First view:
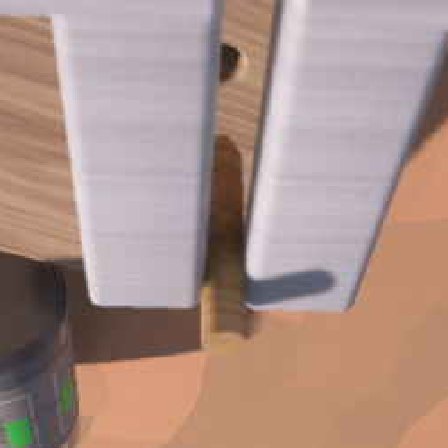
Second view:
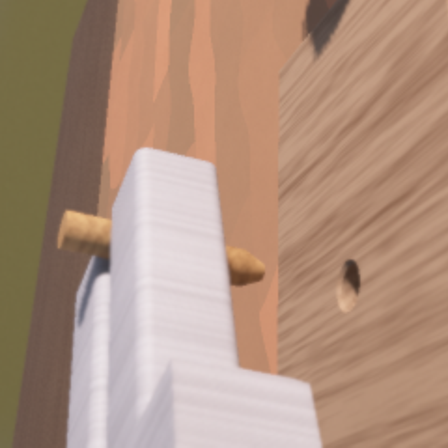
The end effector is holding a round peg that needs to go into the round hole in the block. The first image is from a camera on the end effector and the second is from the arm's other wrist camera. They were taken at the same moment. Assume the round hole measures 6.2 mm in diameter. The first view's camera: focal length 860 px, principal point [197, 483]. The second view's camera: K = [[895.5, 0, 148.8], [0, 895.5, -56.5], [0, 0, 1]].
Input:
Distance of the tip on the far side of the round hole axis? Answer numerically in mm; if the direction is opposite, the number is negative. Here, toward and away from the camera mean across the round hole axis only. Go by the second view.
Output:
-0.6
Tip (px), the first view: [222, 141]
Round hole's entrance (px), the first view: [220, 65]
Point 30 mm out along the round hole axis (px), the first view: [221, 258]
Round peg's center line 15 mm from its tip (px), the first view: [223, 241]
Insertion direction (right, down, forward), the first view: [0.00, -0.93, 0.37]
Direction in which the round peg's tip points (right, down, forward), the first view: [0.00, -0.93, 0.37]
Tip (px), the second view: [261, 272]
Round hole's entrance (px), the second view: [348, 285]
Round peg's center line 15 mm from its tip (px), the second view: [159, 250]
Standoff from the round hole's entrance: 13.3 mm
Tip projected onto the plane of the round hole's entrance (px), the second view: [349, 291]
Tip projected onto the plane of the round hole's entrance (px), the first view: [221, 59]
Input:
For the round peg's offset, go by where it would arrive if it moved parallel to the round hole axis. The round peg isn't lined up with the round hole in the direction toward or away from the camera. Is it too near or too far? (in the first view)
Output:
Too near
